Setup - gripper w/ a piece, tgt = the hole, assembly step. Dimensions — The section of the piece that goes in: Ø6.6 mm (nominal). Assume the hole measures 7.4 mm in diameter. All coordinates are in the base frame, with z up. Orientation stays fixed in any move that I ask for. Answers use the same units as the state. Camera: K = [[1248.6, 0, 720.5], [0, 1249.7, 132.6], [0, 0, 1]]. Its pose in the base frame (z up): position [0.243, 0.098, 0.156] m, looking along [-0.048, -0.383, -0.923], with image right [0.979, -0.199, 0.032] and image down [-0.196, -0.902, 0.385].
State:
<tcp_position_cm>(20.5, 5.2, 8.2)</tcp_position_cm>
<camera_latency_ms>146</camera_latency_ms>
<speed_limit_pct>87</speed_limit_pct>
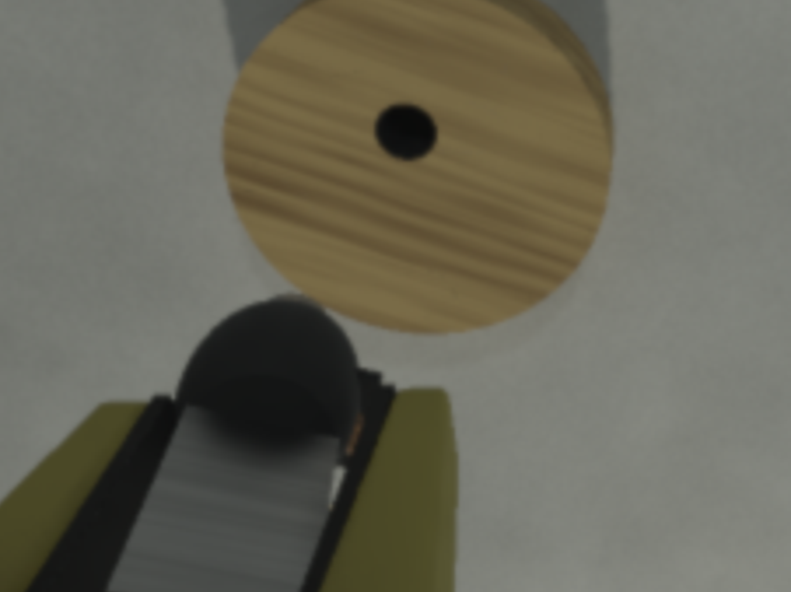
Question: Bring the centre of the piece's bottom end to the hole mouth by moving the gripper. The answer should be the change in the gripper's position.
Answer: (-0.2, -0.3, -5.1)
